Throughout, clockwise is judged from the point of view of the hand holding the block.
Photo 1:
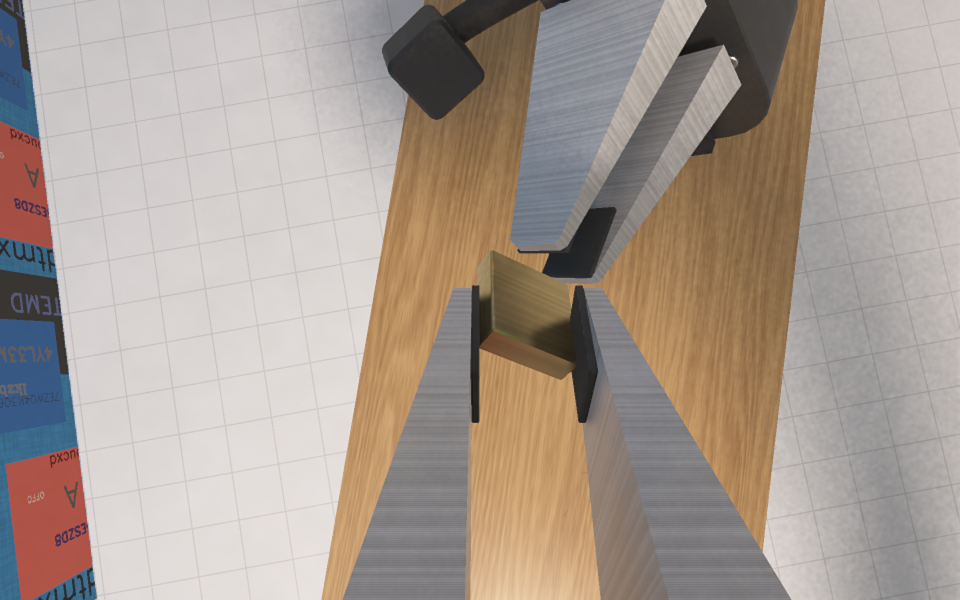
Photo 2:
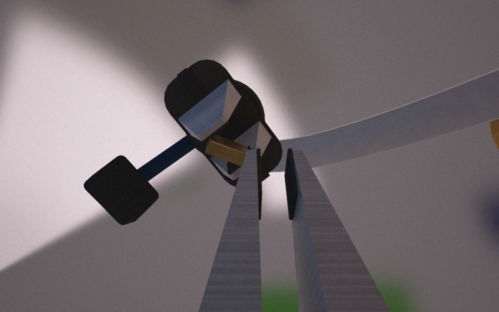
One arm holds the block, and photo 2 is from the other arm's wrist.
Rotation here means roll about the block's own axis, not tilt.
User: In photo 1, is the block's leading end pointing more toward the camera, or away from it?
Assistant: away

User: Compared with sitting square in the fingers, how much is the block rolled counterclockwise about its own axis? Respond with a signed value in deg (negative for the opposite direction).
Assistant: -31
